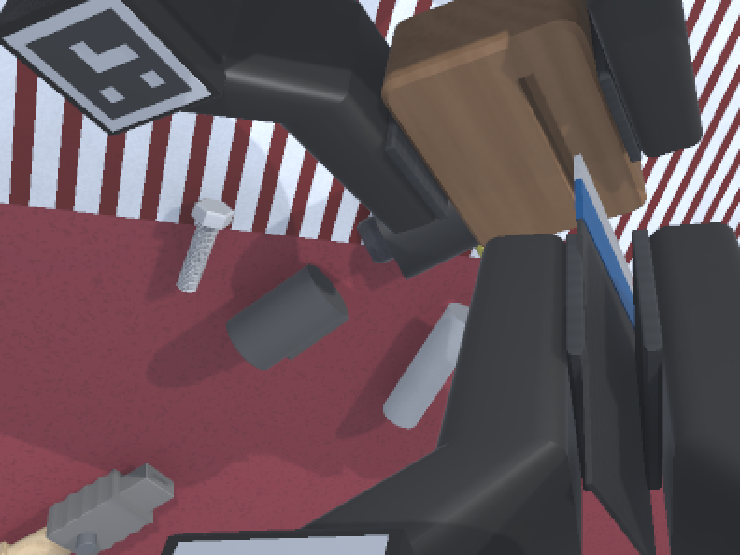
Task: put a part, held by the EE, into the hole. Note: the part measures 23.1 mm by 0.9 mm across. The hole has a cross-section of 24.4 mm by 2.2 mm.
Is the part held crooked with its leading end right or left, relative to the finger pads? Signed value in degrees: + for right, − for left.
-0.4

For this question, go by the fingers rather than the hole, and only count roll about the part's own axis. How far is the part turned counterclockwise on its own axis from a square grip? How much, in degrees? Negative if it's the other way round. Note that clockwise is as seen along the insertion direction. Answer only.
13.8

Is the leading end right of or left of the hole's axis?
Right

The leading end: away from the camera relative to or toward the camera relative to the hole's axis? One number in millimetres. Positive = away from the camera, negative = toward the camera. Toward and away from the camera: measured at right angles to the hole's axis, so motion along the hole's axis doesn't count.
-2.3

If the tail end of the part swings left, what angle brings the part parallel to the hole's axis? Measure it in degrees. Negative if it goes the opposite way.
-1.5

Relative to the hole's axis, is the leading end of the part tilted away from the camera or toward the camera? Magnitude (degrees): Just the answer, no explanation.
Toward, 1.5°
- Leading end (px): [605, 220]
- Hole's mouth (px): [556, 144]
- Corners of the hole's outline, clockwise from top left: [517, 80], [532, 75], [590, 199], [577, 202]
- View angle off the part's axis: 46.8°
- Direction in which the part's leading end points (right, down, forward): [0.00, -0.77, 0.63]
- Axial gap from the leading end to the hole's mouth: 18.5 mm
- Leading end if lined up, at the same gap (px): [561, 236]
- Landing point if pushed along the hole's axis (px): [595, 128]
